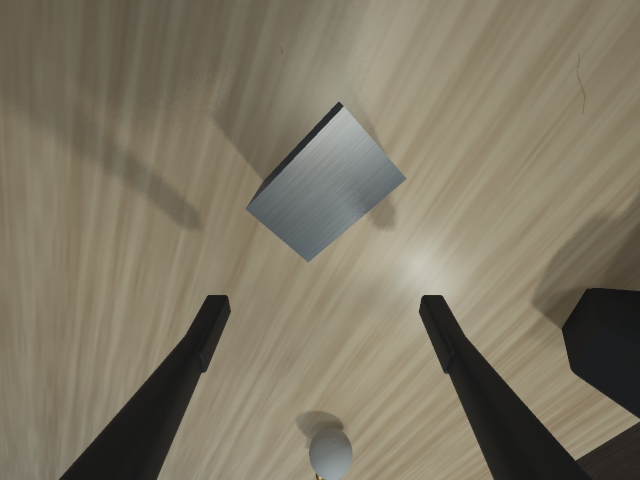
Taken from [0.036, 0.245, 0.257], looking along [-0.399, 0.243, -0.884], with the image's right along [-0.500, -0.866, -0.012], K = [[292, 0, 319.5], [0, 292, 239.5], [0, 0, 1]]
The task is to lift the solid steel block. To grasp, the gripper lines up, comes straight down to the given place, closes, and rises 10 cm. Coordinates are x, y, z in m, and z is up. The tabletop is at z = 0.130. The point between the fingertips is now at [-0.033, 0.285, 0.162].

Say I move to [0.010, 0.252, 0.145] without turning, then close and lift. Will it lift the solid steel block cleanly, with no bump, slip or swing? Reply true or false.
true

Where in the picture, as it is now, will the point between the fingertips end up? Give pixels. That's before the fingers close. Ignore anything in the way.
[342, 164]
